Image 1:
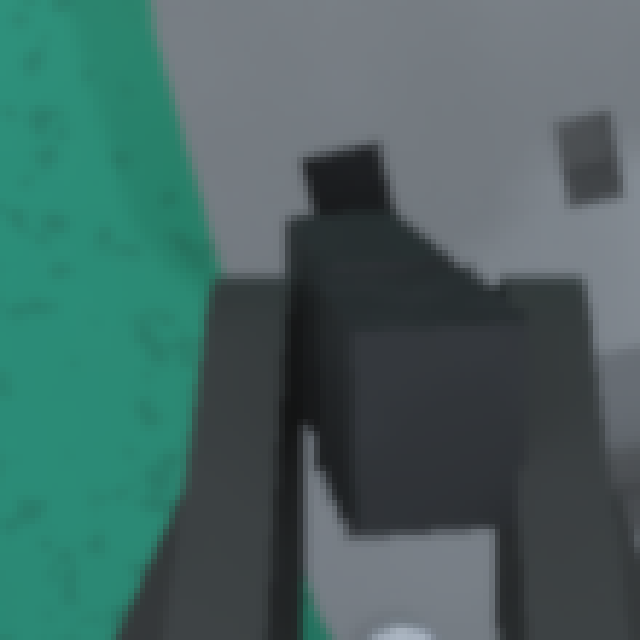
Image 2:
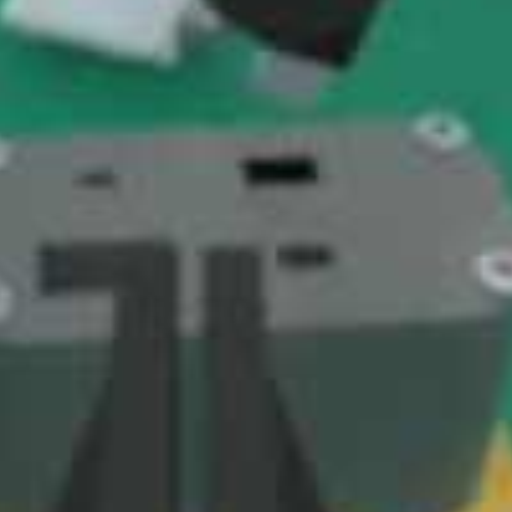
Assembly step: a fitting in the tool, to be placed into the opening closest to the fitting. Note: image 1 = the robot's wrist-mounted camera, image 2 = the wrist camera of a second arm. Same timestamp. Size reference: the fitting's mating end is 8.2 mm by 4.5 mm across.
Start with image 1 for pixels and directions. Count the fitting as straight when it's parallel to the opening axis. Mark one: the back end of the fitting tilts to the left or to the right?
right

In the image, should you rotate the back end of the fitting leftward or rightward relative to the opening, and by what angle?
Leftward, 8°

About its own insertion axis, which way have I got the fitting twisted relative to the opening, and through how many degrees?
Clockwise, through 13 degrees.

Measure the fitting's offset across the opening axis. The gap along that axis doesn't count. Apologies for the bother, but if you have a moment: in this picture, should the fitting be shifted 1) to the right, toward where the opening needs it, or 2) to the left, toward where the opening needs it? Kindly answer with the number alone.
1

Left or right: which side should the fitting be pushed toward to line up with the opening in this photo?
right

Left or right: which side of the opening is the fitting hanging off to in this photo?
left

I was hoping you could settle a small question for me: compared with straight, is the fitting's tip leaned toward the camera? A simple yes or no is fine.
No

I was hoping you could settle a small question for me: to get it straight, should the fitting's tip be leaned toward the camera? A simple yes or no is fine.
Yes

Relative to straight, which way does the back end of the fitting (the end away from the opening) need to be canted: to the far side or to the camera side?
Far side
